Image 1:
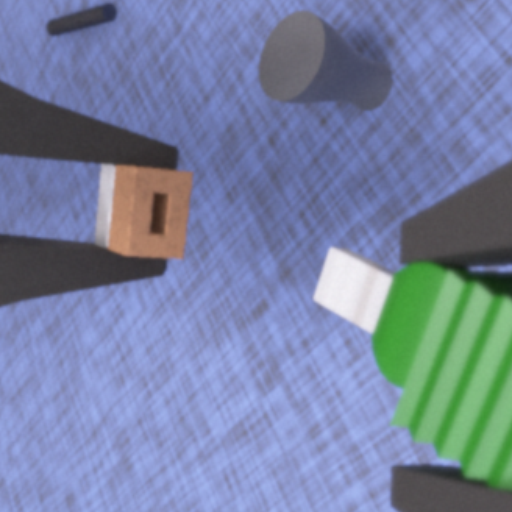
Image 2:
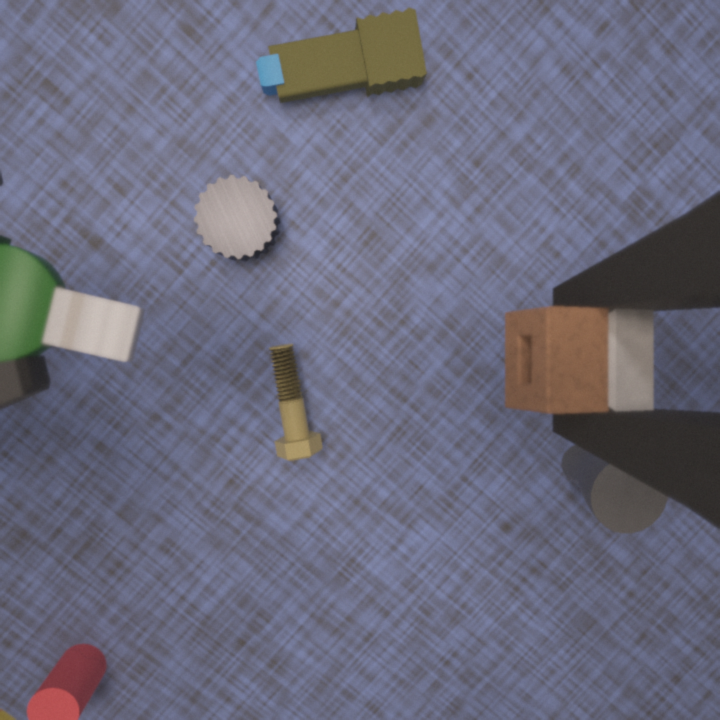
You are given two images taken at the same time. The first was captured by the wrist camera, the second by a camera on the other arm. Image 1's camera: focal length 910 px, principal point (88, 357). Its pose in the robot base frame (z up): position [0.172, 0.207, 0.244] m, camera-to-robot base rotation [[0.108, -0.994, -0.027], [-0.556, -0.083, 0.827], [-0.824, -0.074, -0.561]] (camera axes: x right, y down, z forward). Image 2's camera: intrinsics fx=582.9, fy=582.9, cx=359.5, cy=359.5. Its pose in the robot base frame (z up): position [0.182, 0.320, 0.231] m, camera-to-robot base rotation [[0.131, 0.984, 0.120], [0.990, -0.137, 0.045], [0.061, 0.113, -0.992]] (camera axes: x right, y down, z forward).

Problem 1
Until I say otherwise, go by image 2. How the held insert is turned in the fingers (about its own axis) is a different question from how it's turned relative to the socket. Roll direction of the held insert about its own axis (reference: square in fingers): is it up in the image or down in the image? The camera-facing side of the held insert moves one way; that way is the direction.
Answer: up
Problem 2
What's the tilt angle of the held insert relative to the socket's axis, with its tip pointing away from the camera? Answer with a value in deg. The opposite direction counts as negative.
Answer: -15.7
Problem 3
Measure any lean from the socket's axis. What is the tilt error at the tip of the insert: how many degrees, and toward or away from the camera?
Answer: 15.7° toward the camera
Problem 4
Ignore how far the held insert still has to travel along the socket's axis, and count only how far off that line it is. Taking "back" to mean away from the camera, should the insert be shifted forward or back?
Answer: forward
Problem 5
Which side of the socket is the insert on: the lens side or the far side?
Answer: the far side
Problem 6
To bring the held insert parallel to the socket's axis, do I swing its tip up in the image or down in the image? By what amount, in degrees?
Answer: up, 12.9°
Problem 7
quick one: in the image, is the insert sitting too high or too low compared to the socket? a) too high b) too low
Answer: a
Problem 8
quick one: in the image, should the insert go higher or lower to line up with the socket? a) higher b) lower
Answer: b
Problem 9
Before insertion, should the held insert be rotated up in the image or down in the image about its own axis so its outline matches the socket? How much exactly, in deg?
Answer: up, 1.7°
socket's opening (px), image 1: (160, 213)
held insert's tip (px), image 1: (328, 273)
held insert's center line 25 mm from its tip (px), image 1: (477, 352)
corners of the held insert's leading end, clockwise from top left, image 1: (330, 246), (344, 247), (327, 299), (313, 299)
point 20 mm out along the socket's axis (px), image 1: (199, 222)
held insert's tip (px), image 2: (136, 335)
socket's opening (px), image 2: (524, 360)
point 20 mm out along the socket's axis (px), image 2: (419, 360)
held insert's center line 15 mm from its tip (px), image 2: (26, 309)
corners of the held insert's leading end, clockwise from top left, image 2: (139, 307), (145, 308), (132, 362), (126, 362)
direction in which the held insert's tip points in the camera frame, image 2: [0.97, 0.23, 0.08]
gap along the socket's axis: 62.6 mm
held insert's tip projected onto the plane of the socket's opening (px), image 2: (519, 340)
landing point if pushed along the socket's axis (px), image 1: (165, 231)
